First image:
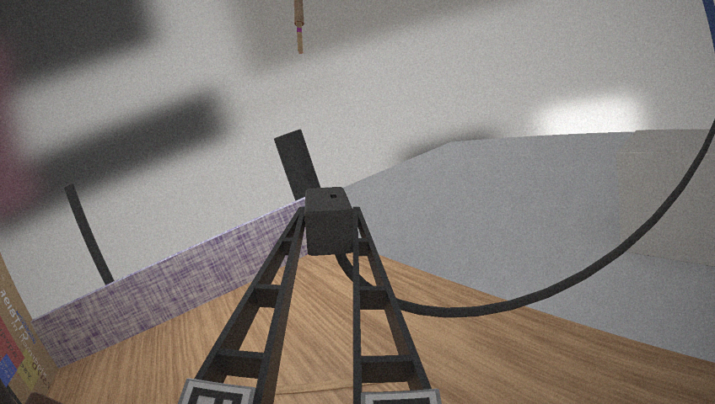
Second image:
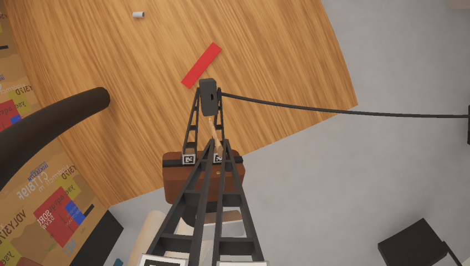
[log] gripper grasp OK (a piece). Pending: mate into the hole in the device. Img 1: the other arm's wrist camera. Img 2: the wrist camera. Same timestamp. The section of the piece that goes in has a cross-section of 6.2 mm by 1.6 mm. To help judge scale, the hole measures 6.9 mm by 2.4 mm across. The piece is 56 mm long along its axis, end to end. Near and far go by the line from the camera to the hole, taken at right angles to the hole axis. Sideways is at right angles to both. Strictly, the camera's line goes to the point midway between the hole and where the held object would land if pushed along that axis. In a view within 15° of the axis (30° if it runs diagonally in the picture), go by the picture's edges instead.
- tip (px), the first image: [300, 52]
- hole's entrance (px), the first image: [333, 196]
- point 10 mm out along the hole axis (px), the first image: [332, 171]
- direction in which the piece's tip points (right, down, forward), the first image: [0.06, 0.97, 0.24]
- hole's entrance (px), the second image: [212, 97]
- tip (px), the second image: [209, 120]
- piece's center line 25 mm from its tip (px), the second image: [213, 132]
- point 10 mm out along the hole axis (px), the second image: [213, 99]
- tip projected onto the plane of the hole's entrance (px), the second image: [202, 103]
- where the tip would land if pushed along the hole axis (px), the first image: [307, 201]
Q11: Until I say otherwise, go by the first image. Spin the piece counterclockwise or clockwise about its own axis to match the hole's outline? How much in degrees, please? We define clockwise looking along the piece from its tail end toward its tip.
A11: Can't tell exactly from this view: probably between 22° clockwise and 6° counterclockwise. A closer look or another angle would help.
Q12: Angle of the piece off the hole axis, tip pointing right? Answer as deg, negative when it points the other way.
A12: +1
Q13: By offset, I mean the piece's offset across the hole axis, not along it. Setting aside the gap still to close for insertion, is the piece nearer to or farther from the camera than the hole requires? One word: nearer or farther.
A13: nearer
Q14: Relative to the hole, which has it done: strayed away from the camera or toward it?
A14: toward
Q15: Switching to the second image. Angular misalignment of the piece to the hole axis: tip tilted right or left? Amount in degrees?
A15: 1° right
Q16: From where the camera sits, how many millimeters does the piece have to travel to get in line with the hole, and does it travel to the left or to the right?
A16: 11.5 mm, to the right
